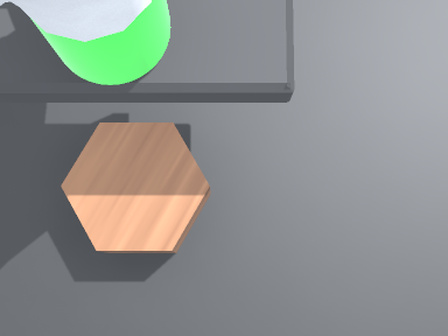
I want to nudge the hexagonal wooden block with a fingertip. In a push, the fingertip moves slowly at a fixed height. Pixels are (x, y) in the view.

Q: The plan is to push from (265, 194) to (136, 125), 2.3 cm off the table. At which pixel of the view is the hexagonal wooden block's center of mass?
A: (139, 190)

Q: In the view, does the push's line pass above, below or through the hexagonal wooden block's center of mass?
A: Above it

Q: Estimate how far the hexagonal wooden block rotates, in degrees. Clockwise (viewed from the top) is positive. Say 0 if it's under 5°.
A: -26
